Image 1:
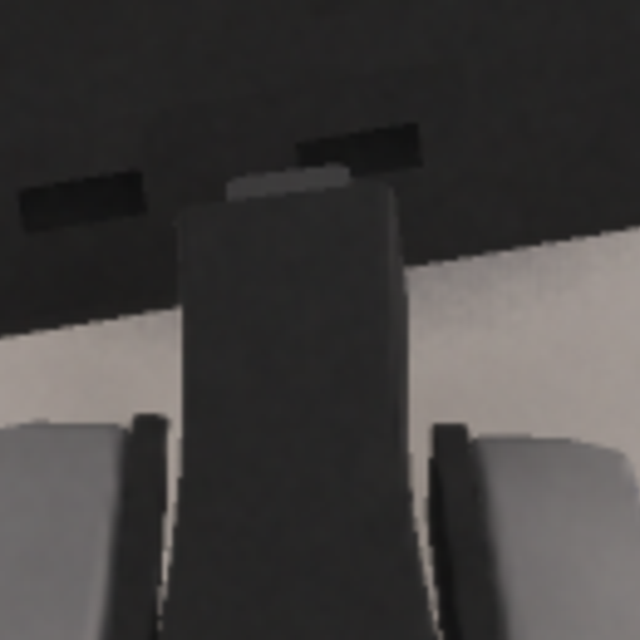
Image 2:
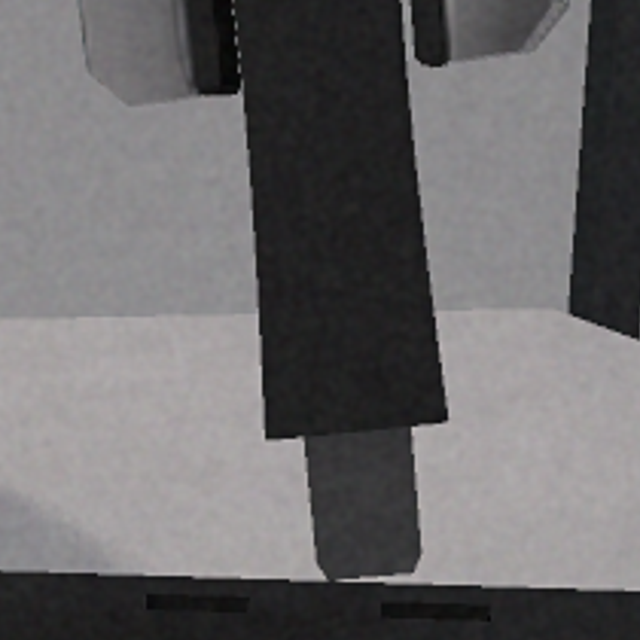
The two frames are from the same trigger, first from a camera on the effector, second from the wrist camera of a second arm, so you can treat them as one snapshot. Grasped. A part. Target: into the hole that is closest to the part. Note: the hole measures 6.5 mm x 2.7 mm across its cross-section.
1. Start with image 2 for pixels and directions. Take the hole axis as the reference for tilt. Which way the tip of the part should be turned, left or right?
It should be turned to the left.
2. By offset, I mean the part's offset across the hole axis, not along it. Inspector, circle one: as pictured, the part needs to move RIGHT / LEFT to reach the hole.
Right
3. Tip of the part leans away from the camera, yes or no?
No
